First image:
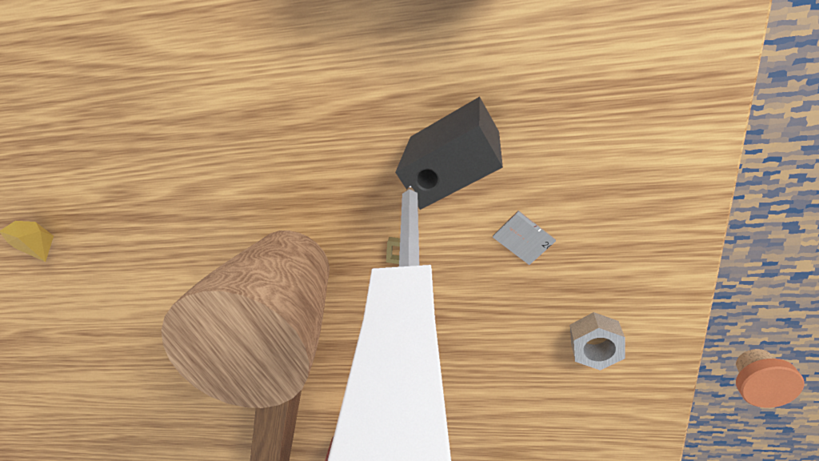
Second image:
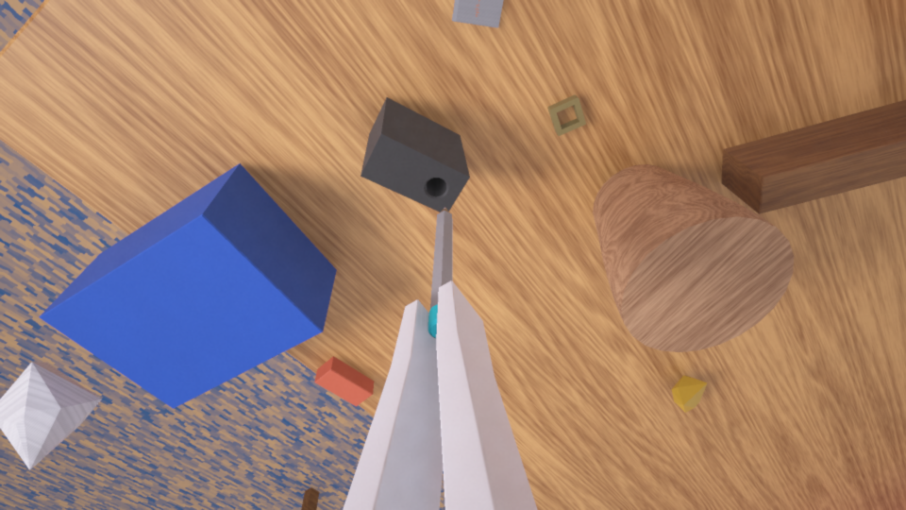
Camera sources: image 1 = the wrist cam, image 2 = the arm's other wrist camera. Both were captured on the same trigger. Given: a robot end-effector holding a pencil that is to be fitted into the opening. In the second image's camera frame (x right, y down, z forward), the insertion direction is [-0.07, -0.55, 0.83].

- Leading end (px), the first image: [410, 186]
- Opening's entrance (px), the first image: [427, 179]
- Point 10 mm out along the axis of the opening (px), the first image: [425, 187]
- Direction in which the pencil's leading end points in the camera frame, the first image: [0.00, -0.47, 0.88]
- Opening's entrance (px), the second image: [436, 187]
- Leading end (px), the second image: [445, 208]
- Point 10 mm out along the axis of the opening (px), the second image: [437, 197]
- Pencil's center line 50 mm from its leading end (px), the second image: [443, 257]
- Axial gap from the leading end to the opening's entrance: 9.3 mm
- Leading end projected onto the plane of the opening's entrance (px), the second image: [444, 199]
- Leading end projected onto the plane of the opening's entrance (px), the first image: [412, 179]

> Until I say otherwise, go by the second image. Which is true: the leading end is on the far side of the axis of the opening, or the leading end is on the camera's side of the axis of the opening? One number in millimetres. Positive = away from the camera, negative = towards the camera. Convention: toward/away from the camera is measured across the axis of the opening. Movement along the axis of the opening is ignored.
6.6

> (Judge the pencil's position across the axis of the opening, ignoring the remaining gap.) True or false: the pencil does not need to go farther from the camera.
True

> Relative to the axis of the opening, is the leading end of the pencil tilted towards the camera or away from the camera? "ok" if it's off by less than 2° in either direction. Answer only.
Away

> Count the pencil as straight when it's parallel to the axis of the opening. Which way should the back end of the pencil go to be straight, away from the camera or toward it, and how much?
Away from the camera, 6 degrees.

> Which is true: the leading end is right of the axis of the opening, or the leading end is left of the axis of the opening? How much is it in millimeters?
Right, 3.2 mm

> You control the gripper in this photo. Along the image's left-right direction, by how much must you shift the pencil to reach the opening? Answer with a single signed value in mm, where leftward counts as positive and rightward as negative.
+3.2 mm

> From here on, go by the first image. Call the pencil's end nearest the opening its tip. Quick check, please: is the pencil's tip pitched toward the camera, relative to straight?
No

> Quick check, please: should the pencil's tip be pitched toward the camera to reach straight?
Yes
